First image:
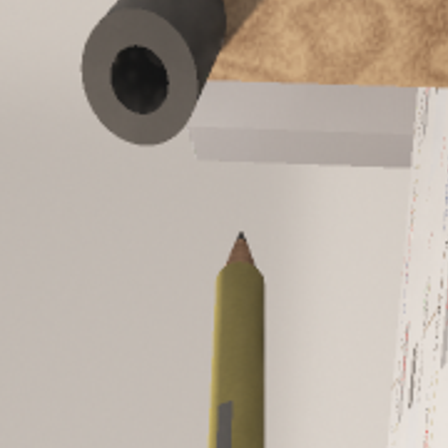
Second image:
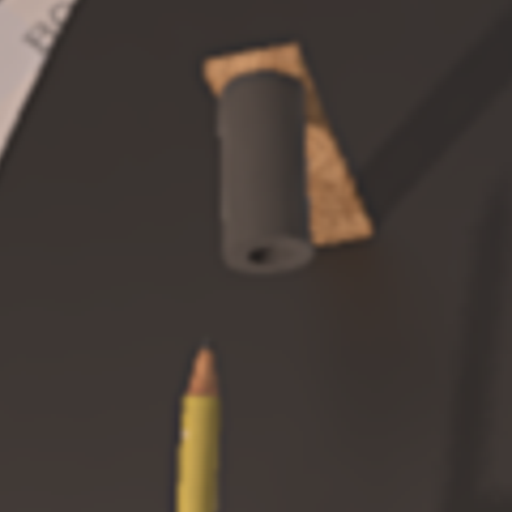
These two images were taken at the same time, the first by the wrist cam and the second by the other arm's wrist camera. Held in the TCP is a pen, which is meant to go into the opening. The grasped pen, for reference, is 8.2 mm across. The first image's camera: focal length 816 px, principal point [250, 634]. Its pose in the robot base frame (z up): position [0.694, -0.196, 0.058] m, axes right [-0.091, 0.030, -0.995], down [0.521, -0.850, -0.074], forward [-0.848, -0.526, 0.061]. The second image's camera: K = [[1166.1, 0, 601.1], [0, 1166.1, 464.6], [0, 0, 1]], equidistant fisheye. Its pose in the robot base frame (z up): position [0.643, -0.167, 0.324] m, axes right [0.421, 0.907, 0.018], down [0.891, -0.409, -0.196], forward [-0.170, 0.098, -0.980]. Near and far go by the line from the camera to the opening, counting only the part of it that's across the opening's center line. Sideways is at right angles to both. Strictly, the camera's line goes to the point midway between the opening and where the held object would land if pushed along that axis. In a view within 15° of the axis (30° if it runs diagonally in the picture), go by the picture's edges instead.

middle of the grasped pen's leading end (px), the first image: [241, 233]
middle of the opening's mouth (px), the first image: [139, 80]
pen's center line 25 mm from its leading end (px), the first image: [239, 323]
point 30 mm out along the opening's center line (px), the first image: [100, 142]
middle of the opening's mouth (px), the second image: [269, 255]
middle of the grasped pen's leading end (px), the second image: [207, 336]
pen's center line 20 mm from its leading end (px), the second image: [201, 422]
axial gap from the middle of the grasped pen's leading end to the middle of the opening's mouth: 9.8 mm
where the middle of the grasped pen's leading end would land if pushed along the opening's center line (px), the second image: [206, 297]
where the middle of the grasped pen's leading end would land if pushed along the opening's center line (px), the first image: [246, 211]
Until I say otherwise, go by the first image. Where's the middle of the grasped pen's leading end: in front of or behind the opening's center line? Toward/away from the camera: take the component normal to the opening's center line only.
behind
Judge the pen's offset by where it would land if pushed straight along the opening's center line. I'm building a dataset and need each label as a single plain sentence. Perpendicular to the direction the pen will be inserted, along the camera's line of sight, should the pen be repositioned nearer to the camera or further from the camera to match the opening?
It should be repositioned nearer to the camera.
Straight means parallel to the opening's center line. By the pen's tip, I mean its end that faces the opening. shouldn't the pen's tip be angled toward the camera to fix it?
no
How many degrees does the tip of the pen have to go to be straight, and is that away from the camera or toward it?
6°, away from the camera
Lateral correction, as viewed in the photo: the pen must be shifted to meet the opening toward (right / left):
Left
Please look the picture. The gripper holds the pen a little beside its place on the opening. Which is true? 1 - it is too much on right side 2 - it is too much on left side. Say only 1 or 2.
1
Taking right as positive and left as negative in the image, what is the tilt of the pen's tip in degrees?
-9°
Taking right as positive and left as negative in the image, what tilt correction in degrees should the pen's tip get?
9°
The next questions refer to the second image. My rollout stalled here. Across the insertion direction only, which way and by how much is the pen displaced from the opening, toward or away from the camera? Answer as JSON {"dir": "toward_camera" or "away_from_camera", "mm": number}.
{"dir": "away_from_camera", "mm": 22.8}
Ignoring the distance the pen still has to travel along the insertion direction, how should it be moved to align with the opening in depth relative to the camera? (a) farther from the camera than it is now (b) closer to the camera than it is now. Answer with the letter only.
b
